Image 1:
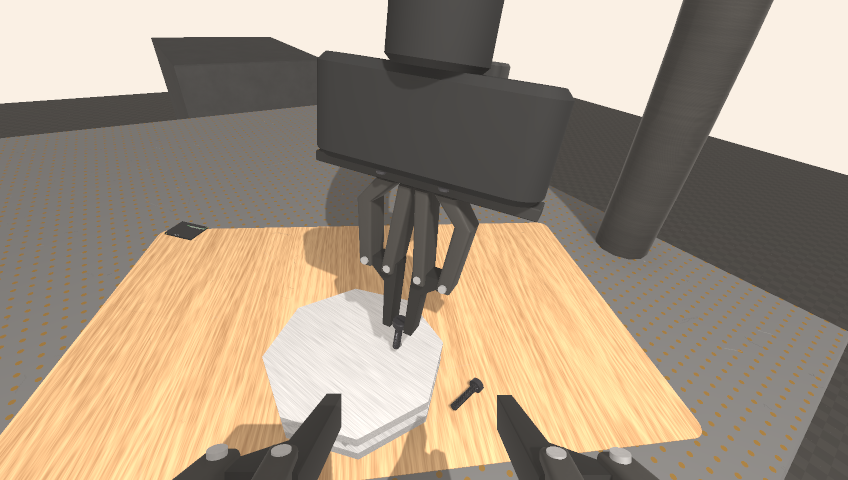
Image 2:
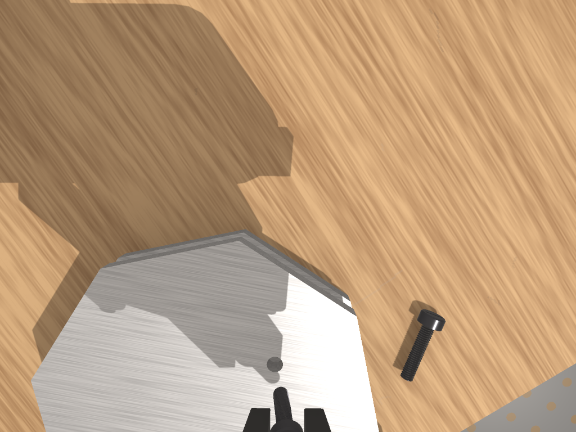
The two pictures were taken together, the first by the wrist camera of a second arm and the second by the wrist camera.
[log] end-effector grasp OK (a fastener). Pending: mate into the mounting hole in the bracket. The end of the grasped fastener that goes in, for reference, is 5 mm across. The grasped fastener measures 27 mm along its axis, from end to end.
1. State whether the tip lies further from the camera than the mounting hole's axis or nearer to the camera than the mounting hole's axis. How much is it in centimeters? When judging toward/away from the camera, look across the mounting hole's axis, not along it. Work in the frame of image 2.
0.67 cm further

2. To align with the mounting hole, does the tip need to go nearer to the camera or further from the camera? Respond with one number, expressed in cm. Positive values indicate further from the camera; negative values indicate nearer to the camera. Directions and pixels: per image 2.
-0.67

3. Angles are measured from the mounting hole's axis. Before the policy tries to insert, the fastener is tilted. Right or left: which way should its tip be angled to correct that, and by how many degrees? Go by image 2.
Right, 5.1 degrees

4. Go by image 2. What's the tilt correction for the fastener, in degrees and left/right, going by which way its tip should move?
5.1° right
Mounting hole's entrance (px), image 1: [398, 344]
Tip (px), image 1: [396, 346]
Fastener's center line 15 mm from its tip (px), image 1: [398, 332]
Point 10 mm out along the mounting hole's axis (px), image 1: [398, 334]
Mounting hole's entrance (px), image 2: [274, 364]
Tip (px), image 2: [280, 393]
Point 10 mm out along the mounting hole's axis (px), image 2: [273, 379]
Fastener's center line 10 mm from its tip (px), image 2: [282, 410]
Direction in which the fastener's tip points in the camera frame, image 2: [-0.09, -0.13, 0.99]
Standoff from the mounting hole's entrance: 0.64 cm
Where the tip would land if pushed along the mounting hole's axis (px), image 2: [281, 383]
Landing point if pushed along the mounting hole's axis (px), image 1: [395, 352]

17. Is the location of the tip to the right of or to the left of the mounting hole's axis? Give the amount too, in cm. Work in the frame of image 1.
0.12 cm left

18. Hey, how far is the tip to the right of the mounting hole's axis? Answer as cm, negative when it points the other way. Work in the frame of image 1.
-0.12
